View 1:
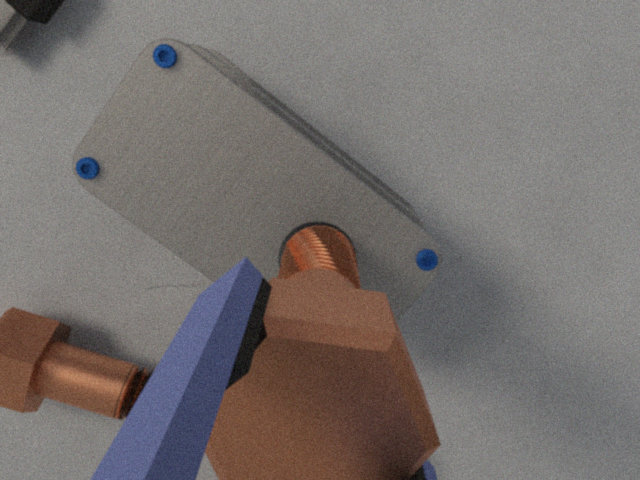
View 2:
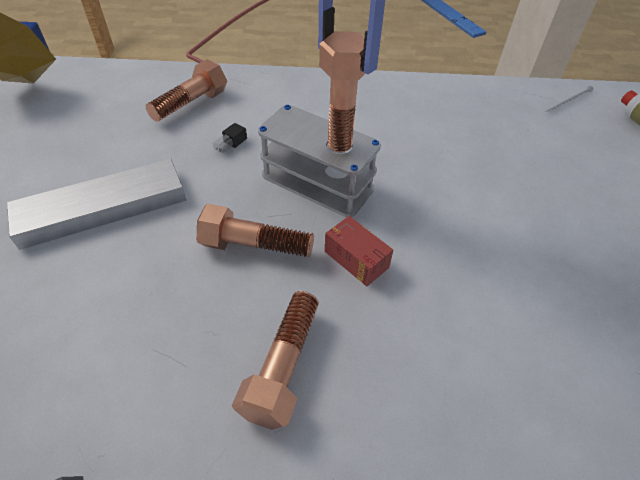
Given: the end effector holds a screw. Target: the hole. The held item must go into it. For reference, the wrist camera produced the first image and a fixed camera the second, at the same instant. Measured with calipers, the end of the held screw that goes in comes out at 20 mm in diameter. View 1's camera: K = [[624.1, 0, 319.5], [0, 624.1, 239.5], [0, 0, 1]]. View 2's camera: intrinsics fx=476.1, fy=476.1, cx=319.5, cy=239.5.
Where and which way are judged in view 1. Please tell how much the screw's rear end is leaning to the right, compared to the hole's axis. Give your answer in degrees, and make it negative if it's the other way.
0
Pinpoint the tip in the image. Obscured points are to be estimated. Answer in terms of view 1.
(319, 259)
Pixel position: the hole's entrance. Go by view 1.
(317, 259)
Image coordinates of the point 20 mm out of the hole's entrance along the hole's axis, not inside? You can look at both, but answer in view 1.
(316, 282)
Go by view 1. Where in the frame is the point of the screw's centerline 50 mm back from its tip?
(316, 331)
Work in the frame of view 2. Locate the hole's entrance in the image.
(339, 145)
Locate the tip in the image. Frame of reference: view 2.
(339, 145)
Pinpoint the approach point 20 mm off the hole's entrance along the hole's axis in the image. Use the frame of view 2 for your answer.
(340, 124)
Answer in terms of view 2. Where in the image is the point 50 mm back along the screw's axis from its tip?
(343, 90)
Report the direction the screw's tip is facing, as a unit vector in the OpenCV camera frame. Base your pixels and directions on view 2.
[-0.02, 0.63, 0.77]
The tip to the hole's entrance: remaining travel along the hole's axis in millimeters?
0.2 mm
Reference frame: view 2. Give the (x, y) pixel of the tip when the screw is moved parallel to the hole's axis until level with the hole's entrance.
(339, 145)
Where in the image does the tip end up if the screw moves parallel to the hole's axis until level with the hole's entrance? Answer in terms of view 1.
(319, 259)
